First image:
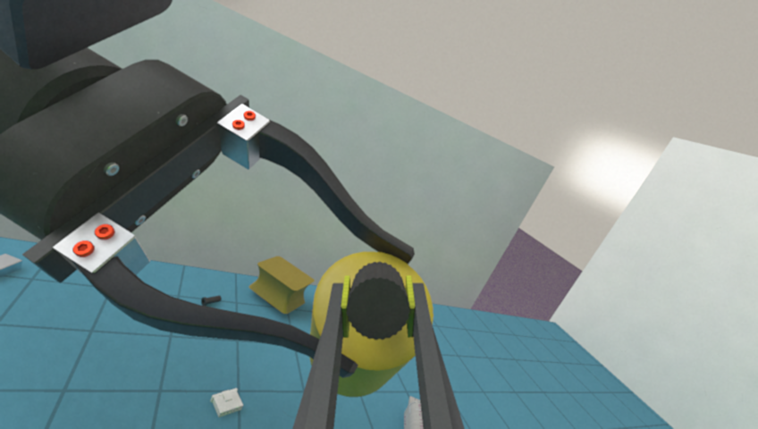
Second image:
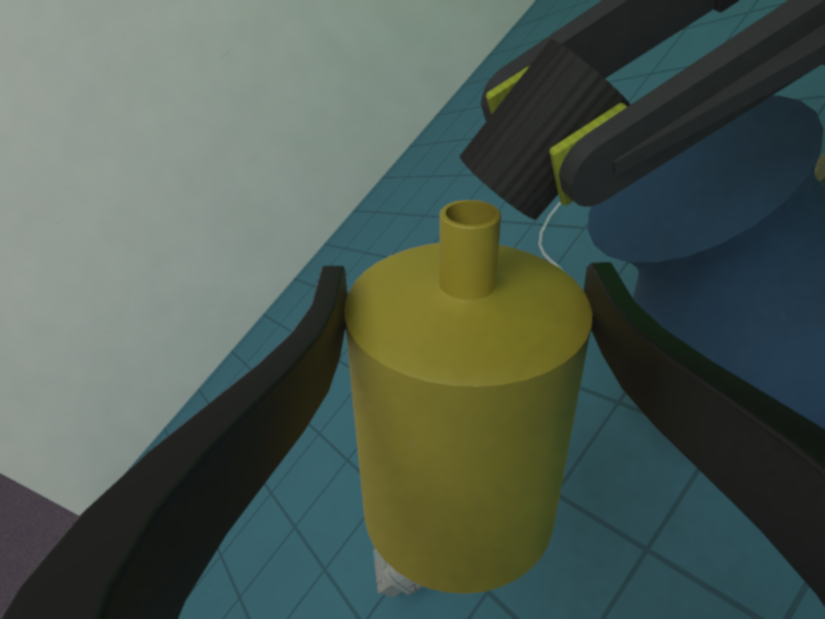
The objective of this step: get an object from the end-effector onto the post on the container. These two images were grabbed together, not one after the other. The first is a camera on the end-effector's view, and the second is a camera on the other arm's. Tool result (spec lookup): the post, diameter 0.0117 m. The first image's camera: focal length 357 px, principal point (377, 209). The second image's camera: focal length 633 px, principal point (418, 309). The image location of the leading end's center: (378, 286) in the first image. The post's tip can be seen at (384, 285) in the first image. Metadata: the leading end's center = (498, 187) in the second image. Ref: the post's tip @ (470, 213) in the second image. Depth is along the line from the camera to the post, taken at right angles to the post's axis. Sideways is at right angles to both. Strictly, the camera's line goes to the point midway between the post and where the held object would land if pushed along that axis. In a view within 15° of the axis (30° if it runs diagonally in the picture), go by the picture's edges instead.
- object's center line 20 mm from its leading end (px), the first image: (378, 304)
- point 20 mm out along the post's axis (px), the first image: (396, 260)
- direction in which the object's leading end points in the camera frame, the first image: [0.00, -0.04, 1.00]
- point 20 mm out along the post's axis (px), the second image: (474, 108)
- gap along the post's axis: 5.9 mm
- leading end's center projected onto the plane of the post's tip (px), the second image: (496, 216)
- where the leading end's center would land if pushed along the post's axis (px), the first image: (375, 293)
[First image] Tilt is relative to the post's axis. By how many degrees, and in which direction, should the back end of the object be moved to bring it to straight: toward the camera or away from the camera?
38.8°, away from the camera
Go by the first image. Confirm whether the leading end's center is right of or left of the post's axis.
left
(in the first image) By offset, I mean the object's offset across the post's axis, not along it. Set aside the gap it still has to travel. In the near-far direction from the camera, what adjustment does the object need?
Move it farther from the camera.
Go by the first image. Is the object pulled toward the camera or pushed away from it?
pulled
